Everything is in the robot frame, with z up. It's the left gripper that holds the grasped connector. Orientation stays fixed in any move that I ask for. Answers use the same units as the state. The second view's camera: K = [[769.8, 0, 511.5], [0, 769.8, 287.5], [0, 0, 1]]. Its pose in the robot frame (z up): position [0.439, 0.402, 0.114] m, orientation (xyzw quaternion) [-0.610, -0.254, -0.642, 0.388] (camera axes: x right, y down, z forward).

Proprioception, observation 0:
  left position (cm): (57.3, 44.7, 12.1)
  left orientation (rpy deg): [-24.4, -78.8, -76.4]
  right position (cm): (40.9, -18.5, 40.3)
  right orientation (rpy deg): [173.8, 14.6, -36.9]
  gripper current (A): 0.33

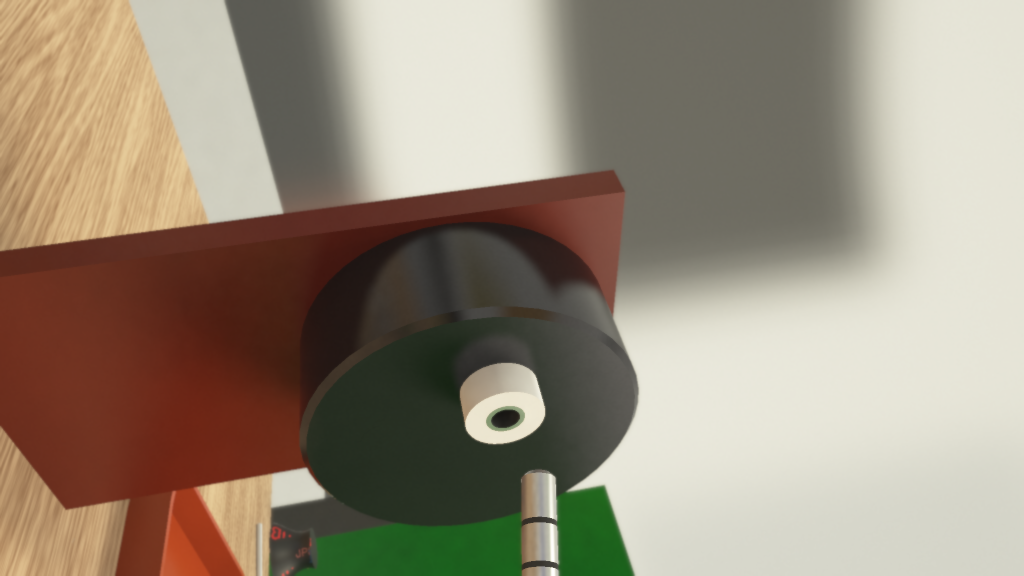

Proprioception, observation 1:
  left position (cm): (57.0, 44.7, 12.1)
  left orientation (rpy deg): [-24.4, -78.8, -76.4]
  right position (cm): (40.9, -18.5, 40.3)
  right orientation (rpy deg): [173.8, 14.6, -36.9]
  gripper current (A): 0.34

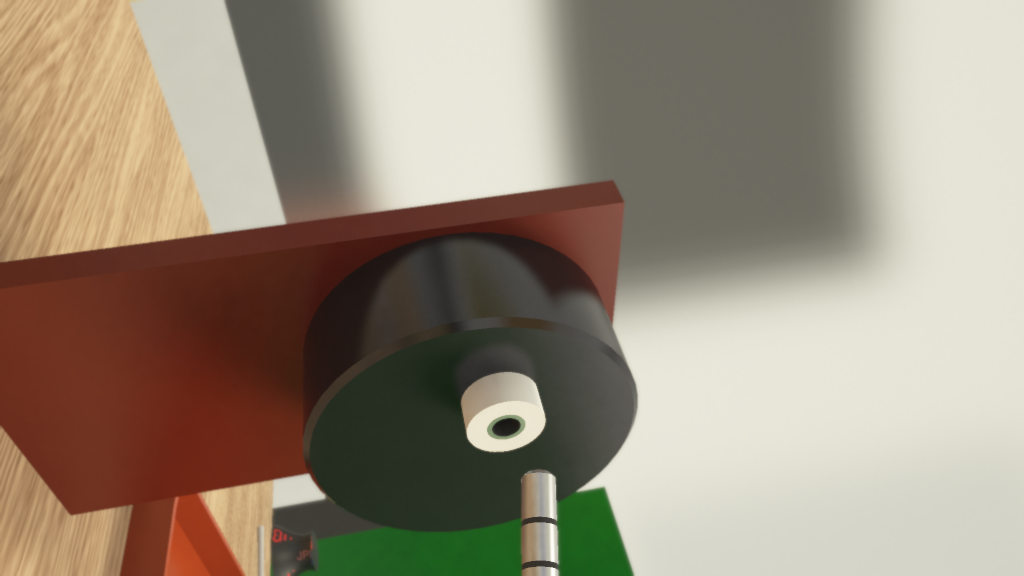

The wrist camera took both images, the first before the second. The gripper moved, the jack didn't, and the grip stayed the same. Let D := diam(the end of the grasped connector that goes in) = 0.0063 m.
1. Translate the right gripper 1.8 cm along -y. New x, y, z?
(40.9, -20.3, 40.3)

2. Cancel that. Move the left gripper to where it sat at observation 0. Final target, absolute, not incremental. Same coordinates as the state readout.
(57.3, 44.7, 12.1)

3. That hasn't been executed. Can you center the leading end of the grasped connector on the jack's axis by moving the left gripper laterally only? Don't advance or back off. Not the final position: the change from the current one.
(2.5, 0.3, -0.1)
